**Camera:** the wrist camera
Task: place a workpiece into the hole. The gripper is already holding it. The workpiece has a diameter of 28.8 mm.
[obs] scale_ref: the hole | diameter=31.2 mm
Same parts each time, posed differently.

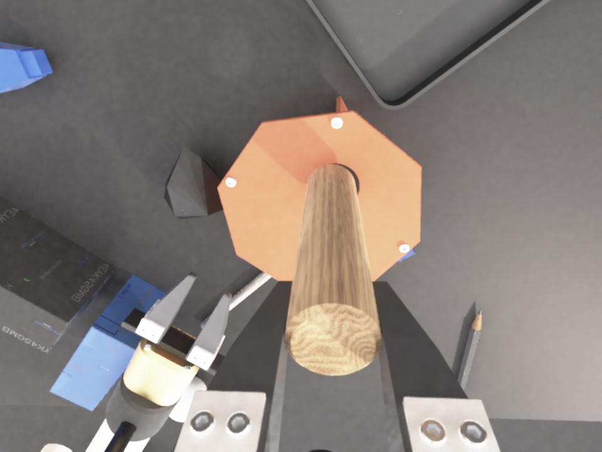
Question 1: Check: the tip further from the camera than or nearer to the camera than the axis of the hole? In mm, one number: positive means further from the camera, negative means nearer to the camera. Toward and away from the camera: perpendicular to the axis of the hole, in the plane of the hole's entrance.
-4
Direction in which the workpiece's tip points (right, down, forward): [0.07, -0.47, 0.88]

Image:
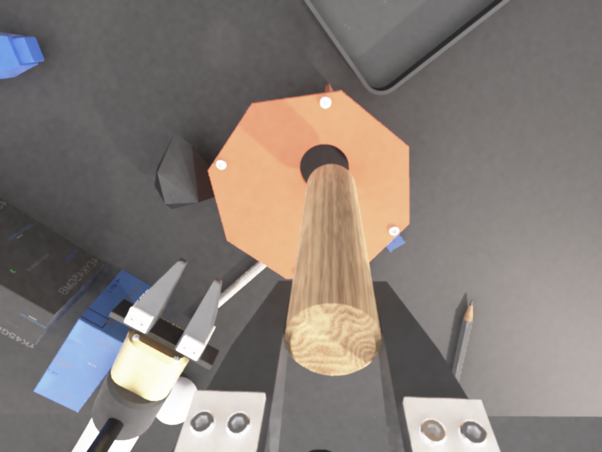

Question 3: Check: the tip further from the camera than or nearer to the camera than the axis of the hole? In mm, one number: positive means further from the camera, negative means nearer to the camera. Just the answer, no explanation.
+6
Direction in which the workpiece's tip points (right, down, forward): [0.07, -0.47, 0.88]

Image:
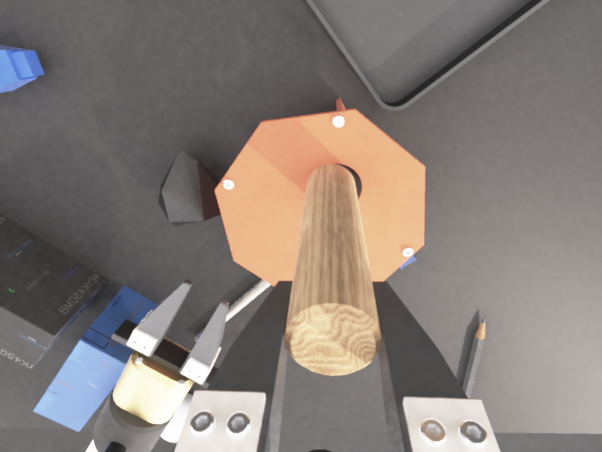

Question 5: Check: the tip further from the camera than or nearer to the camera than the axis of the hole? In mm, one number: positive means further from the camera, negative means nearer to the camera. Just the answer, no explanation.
-2
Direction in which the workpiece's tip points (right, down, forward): [0.07, -0.47, 0.88]

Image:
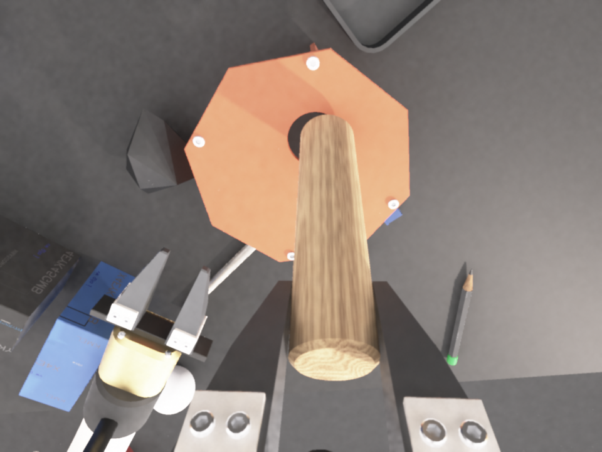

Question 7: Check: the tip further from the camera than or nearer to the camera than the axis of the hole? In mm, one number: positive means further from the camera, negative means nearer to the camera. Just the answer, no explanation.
-3
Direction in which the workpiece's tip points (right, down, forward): [0.03, -0.73, 0.68]

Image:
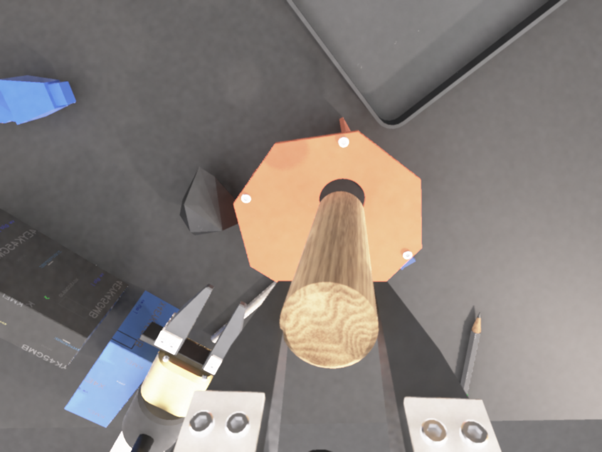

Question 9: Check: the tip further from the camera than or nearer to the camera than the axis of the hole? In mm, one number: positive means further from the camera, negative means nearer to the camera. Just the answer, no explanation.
-2
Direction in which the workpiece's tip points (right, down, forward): [0.13, -0.30, 0.94]

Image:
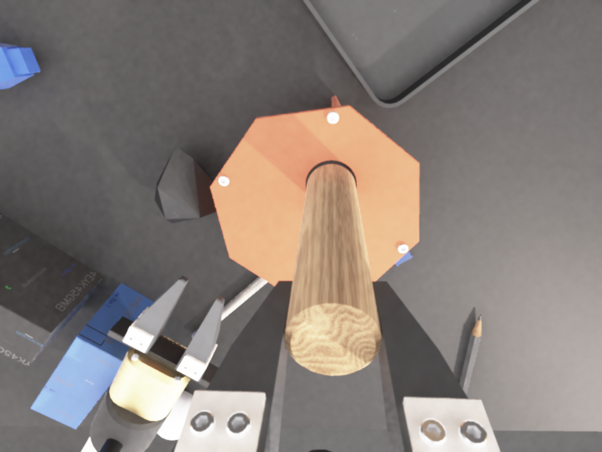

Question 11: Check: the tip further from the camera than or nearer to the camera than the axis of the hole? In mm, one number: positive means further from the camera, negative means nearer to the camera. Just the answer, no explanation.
0
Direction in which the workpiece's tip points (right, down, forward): [0.07, -0.47, 0.88]

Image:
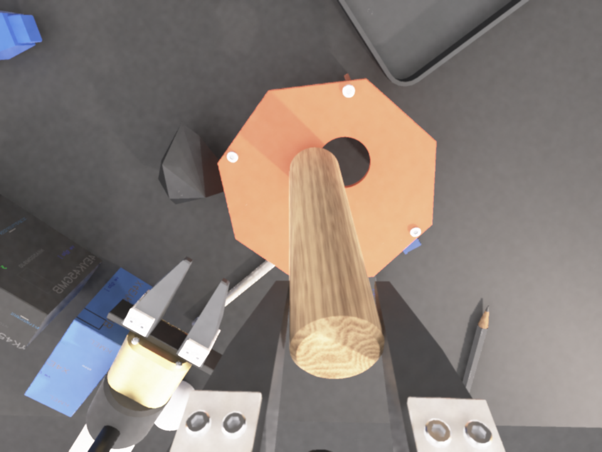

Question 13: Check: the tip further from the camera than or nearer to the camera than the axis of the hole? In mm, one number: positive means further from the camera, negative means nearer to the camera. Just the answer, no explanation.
+3
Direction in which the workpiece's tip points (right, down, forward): [-0.03, -0.57, 0.82]

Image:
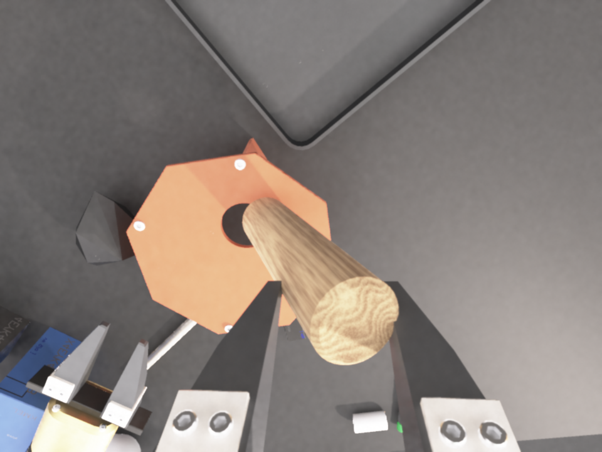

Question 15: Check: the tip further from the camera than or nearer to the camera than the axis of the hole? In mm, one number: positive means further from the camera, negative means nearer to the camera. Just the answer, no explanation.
-9
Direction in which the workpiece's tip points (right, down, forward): [-0.31, -0.26, 0.92]
